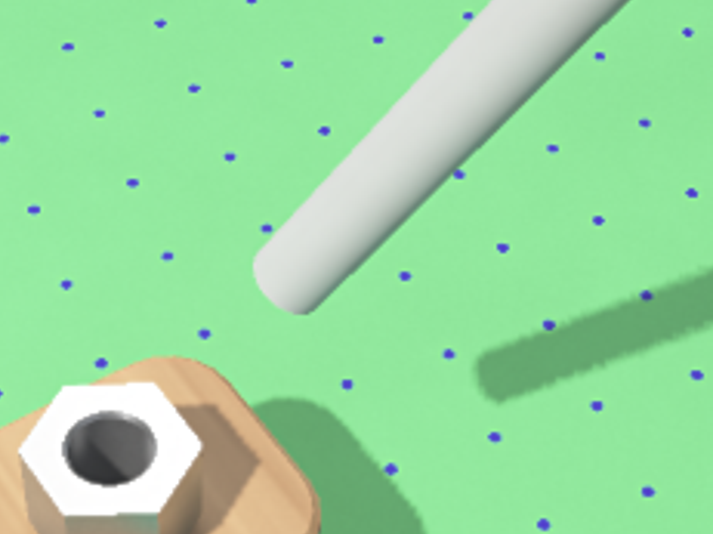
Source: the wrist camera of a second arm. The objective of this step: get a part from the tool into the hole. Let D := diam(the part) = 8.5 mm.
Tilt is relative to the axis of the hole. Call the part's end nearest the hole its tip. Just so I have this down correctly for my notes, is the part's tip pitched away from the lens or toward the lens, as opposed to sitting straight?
Away
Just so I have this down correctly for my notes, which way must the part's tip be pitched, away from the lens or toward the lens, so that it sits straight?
Toward
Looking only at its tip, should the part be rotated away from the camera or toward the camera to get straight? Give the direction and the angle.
Toward the camera, 4°
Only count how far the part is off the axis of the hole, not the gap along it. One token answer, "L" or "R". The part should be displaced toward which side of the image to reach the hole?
L
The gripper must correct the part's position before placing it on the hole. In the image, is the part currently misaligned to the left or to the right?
To the right
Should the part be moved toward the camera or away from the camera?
toward the camera
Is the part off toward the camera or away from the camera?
away from the camera
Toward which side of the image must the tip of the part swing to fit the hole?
Right
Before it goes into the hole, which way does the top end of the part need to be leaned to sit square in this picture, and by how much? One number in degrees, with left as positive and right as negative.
29°
